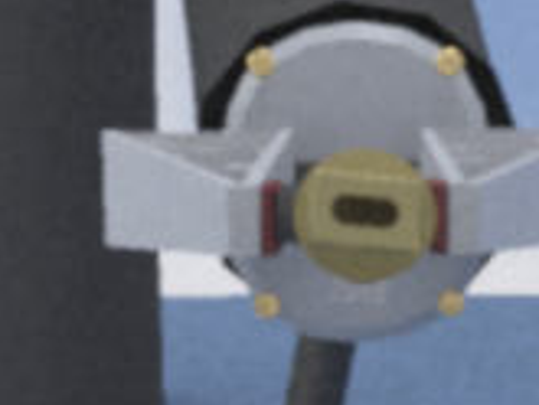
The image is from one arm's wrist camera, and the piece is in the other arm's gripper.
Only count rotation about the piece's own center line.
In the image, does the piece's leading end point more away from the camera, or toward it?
toward
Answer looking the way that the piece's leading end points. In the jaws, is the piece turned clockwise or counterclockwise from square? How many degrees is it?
counterclockwise, 6°
